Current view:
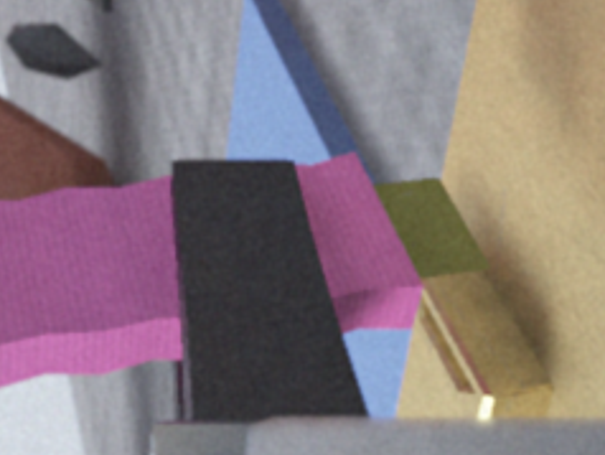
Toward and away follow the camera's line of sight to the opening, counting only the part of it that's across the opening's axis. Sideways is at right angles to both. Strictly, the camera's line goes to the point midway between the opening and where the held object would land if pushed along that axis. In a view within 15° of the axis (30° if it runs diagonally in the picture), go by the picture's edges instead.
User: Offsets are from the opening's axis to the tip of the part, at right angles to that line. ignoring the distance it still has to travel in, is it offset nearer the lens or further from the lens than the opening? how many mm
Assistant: nearer the lens, 10.6 mm
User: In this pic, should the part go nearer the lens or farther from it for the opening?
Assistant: Farther
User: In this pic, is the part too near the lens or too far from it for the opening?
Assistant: Too near
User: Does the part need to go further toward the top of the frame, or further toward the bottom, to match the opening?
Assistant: Further toward the bottom
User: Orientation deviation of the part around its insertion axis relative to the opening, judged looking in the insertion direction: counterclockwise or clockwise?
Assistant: clockwise
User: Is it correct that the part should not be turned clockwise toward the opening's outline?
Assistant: Yes
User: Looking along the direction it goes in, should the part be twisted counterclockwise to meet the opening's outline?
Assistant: Yes.
